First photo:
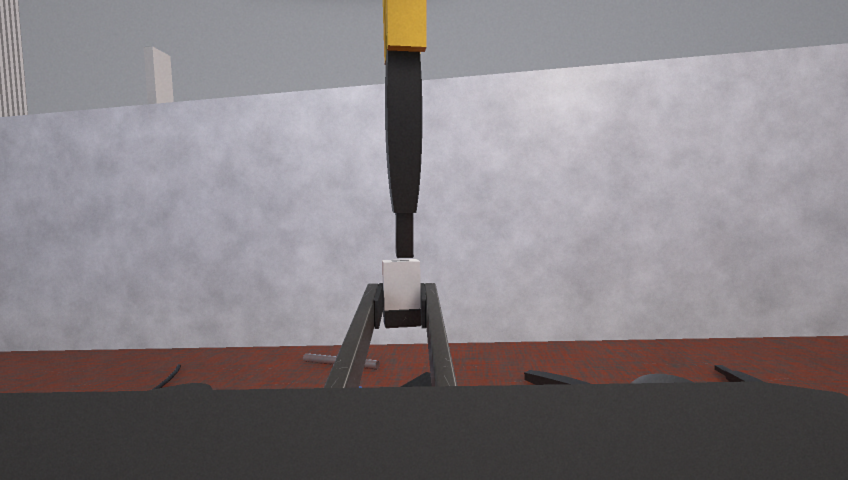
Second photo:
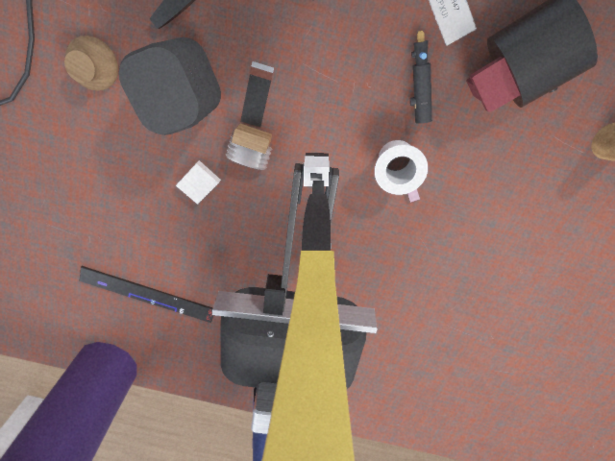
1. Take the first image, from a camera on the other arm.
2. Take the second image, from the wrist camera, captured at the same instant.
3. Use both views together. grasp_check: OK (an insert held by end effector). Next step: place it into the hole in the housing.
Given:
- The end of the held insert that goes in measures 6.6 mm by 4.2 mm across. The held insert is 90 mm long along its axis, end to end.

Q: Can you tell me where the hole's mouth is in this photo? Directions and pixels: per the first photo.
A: (400, 260)

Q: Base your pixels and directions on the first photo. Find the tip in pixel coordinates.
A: (404, 257)

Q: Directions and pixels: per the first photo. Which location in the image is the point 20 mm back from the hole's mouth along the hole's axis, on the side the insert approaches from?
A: (399, 210)

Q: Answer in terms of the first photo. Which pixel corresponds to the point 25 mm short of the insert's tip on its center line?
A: (404, 193)

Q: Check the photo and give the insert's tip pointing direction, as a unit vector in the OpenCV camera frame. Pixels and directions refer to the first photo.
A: [0.00, 0.99, 0.14]

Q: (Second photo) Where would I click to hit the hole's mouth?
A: (316, 176)

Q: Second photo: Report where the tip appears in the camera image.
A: (318, 183)

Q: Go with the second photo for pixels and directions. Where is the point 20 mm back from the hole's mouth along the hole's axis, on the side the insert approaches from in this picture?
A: (315, 190)

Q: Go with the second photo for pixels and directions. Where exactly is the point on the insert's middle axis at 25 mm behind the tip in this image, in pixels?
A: (317, 206)

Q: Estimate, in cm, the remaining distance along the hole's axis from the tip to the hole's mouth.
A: 0.2 cm

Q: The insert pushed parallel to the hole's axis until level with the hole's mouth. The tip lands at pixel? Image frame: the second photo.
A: (318, 182)

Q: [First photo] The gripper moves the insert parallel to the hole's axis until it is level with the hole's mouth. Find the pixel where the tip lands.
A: (404, 261)

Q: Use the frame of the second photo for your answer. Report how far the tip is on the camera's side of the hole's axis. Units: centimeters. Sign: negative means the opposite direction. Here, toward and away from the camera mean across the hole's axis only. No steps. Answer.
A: -0.3

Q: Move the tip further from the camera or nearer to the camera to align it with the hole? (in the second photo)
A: Nearer

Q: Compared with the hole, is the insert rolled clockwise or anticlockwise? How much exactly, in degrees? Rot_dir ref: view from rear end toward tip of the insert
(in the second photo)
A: Anticlockwise, 1°

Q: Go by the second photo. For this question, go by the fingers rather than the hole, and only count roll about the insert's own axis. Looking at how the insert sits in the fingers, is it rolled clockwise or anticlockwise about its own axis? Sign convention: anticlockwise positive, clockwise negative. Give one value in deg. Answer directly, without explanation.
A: 1

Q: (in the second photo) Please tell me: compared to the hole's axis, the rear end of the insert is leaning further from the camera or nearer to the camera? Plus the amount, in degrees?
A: Further, 6°

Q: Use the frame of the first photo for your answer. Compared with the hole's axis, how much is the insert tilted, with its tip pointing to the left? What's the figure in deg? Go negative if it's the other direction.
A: 1

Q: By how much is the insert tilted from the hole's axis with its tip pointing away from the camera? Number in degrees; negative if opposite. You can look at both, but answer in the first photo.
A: 6

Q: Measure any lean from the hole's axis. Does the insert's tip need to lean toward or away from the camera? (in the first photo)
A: It needs to lean toward the camera.
